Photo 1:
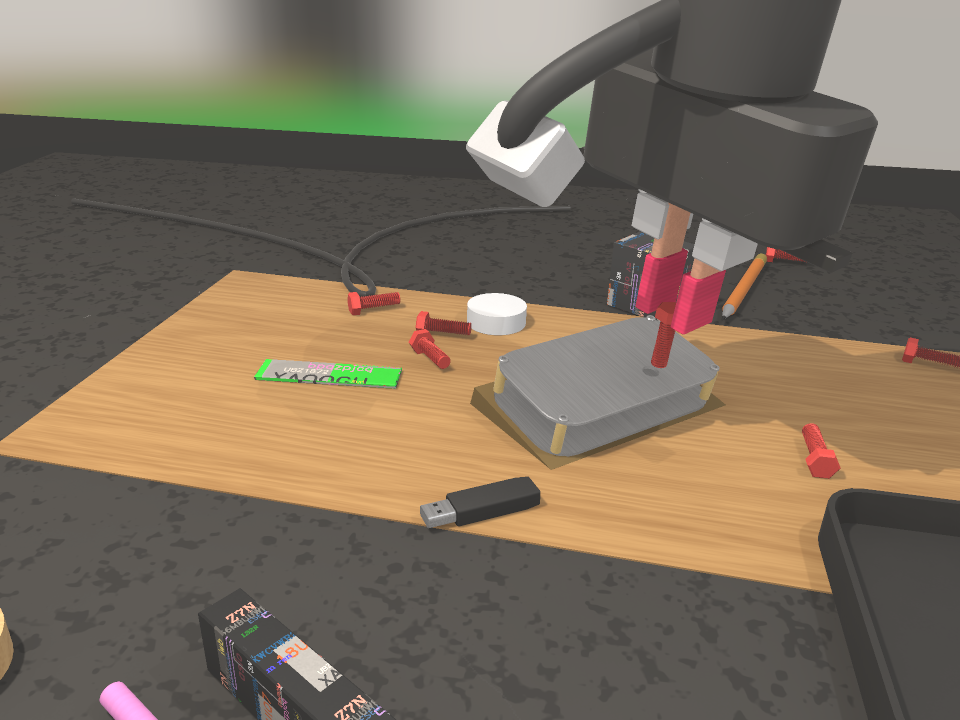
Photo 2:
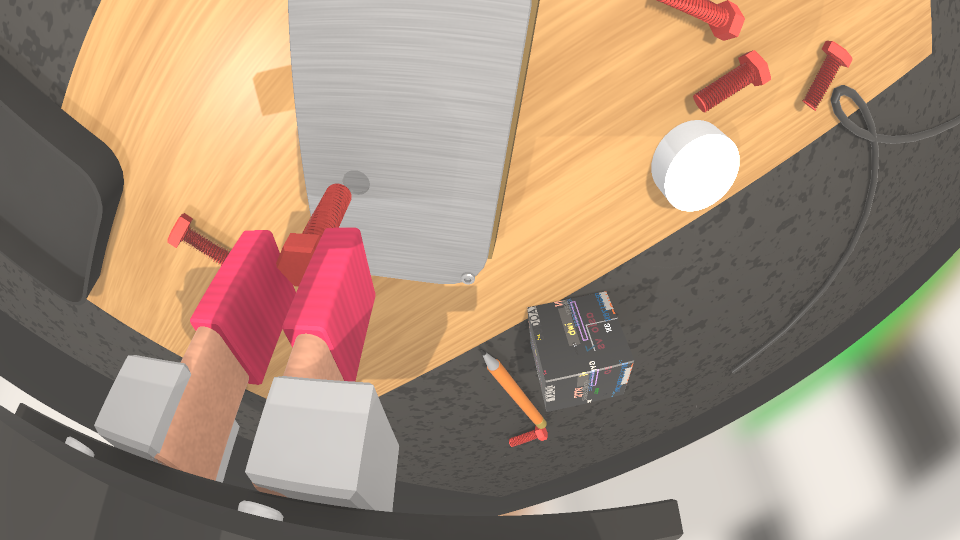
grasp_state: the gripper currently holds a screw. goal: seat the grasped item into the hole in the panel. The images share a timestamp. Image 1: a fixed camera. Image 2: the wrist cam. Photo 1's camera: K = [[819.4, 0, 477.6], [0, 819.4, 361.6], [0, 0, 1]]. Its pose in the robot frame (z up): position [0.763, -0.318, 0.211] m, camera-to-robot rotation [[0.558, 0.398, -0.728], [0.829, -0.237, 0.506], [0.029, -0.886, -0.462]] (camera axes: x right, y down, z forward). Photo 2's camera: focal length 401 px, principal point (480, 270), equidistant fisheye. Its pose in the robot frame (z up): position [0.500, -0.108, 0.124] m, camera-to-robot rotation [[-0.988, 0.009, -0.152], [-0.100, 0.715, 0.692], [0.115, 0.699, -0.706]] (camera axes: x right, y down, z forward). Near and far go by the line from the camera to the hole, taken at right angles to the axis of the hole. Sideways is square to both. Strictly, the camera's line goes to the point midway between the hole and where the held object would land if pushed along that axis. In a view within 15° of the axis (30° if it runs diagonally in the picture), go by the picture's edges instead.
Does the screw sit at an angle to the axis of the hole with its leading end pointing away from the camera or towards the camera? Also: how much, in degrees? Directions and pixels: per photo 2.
3 degrees away
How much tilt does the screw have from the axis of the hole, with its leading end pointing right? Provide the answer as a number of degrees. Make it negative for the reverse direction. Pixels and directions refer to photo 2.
-2
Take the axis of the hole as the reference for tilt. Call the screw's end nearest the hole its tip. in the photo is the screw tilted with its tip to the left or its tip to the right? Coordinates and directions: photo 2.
left
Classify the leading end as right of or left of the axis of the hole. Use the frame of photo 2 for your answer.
left
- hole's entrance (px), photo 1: (650, 371)
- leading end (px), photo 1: (658, 363)
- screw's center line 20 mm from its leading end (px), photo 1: (667, 328)
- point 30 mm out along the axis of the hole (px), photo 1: (666, 320)
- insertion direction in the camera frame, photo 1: [-0.12, 0.80, 0.58]
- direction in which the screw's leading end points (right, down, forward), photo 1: [-0.08, 0.83, 0.56]
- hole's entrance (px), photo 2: (356, 182)
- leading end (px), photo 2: (339, 194)
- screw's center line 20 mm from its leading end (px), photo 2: (316, 238)
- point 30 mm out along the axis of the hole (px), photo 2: (320, 249)
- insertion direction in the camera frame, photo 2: [0.06, -0.69, 0.72]
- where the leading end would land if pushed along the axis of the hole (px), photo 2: (346, 182)
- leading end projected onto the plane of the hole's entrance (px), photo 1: (655, 374)
